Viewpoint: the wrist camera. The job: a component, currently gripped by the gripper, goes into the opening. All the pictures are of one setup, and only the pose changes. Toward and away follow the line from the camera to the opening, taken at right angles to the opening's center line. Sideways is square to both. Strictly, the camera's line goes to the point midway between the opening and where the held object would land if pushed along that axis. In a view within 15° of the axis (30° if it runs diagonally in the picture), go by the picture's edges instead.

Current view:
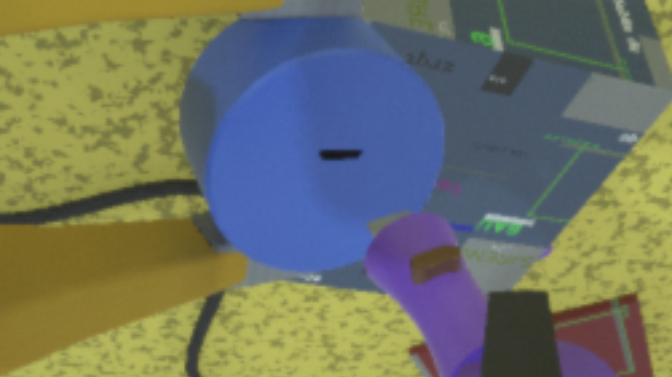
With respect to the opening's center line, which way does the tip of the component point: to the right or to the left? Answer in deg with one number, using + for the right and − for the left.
1

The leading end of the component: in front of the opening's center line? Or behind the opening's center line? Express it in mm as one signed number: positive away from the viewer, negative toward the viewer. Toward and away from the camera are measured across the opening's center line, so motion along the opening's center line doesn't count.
0.1

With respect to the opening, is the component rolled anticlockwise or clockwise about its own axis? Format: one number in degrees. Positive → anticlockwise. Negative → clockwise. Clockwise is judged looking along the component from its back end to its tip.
17
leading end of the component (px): [387, 218]
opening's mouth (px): [340, 154]

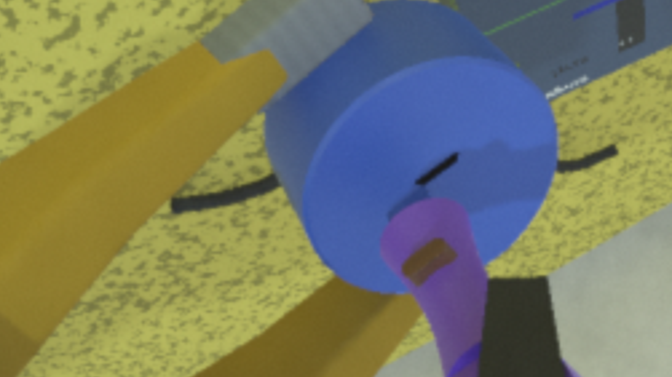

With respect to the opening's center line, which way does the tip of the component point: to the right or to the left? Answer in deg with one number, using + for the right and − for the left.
4

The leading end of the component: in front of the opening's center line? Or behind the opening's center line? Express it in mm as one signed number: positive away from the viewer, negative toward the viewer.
0.1

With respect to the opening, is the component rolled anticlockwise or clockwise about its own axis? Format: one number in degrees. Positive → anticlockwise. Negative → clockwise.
6
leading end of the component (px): [406, 201]
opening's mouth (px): [438, 170]

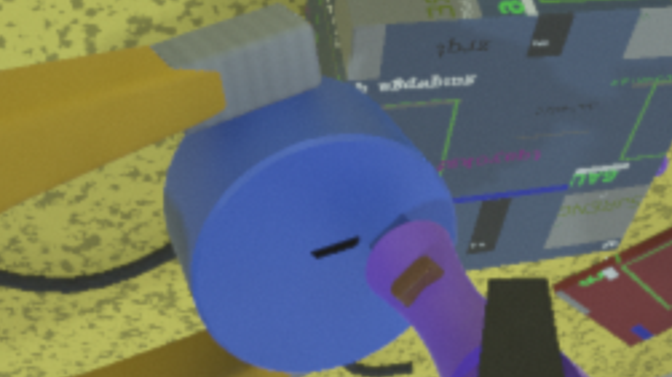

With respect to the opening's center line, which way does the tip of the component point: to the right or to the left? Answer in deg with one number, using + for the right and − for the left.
0

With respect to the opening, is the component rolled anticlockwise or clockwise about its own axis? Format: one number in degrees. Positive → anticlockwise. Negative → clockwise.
31
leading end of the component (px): [387, 230]
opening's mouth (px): [336, 248]

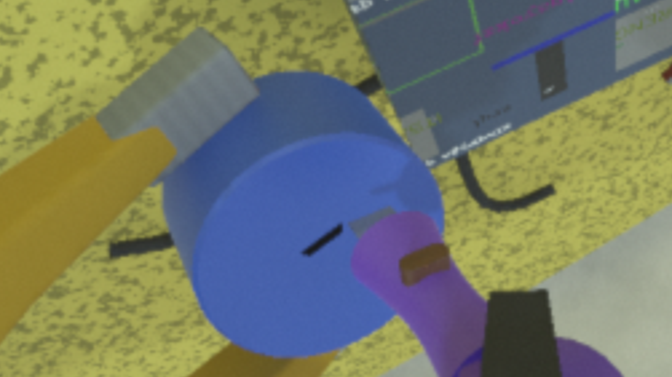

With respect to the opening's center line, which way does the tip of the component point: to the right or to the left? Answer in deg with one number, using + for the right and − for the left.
-2

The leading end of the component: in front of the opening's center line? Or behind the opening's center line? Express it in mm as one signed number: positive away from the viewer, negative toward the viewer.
-3.8

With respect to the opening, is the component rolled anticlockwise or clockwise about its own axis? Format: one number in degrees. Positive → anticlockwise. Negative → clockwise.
-21
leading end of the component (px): [369, 216]
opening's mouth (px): [323, 240]

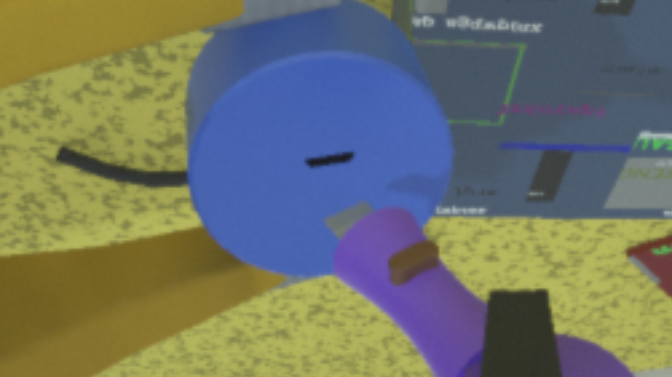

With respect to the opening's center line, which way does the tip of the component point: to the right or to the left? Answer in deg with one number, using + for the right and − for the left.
-20

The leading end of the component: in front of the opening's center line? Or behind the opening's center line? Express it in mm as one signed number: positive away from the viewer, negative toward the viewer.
0.0

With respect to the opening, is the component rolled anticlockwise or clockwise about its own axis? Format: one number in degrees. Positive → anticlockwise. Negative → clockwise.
2
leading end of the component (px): [344, 212]
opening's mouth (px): [330, 160]

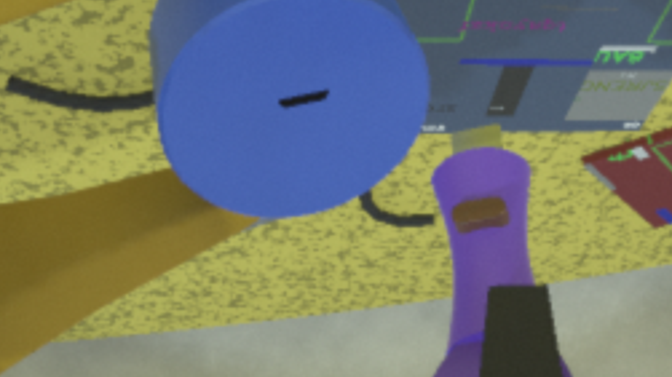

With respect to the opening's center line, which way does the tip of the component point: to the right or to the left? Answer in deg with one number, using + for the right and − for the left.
16

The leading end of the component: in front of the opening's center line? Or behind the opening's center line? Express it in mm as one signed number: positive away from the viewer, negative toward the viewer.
5.6

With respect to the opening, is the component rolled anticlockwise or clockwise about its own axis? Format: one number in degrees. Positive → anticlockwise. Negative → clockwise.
13
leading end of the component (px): [475, 130]
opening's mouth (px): [304, 99]

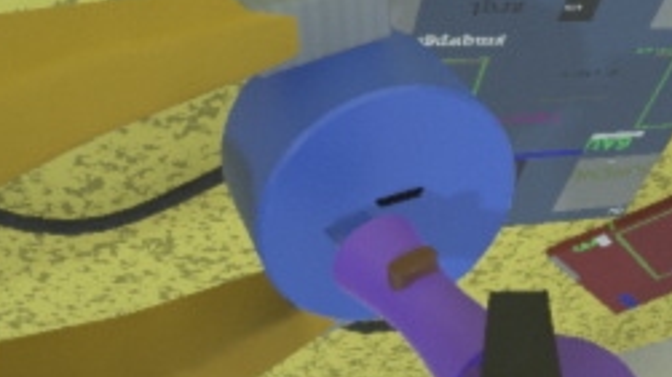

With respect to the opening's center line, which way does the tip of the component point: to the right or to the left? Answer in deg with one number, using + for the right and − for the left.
-9

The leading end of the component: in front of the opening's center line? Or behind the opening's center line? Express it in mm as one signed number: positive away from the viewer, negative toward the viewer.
-3.5

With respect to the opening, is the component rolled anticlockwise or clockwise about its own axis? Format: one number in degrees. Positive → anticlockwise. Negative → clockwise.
2
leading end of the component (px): [344, 222]
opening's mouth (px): [400, 197]
